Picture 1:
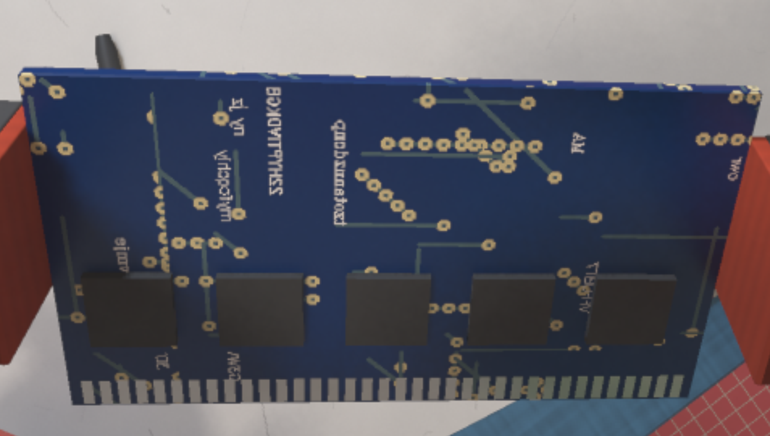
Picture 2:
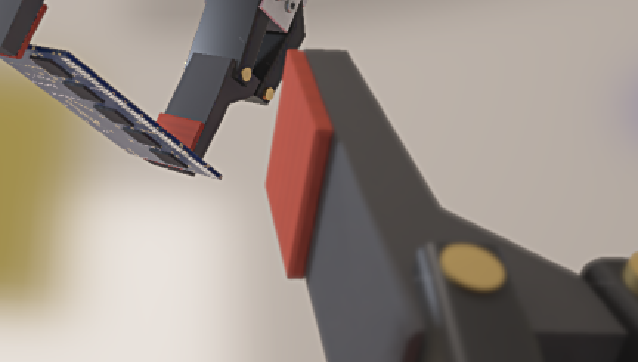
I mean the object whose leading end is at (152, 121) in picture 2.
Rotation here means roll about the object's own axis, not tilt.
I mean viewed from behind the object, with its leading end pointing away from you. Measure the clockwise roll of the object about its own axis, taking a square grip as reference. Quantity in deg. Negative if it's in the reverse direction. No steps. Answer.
-3
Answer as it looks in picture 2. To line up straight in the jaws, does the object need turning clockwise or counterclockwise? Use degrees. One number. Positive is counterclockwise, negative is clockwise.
3
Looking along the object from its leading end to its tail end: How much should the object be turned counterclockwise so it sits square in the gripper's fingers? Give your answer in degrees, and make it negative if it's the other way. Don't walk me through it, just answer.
3
